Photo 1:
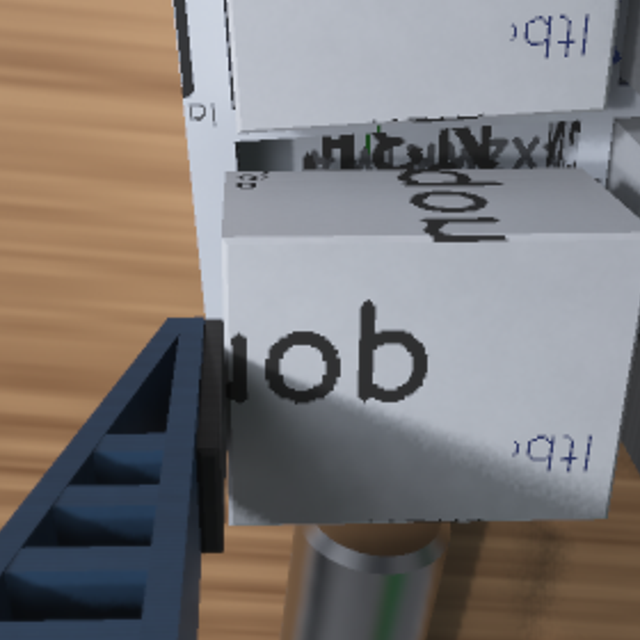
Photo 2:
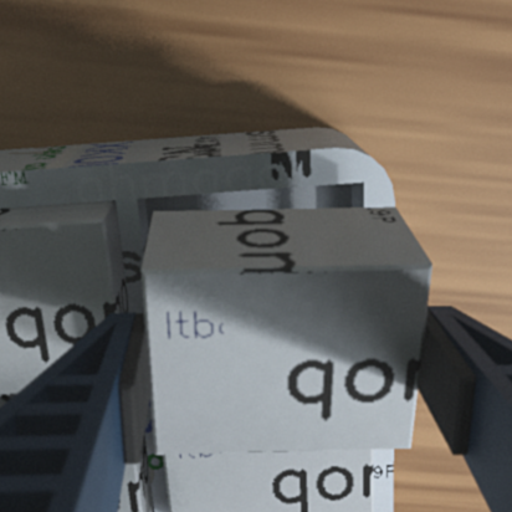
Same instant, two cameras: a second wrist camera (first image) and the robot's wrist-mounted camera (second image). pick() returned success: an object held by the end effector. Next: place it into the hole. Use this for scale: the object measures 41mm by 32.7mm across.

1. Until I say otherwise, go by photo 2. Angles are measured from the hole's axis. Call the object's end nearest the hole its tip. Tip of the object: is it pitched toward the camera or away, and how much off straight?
Toward, 6°

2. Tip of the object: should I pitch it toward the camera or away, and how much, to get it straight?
Away, 6°

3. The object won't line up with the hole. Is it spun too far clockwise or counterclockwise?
It's spun 3° too far clockwise.

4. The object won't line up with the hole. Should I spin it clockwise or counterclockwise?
Spin it 3° counterclockwise.

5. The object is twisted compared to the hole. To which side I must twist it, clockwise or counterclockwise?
Counterclockwise

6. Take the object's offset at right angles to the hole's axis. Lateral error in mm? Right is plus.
3 mm

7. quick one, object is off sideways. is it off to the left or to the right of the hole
to the right
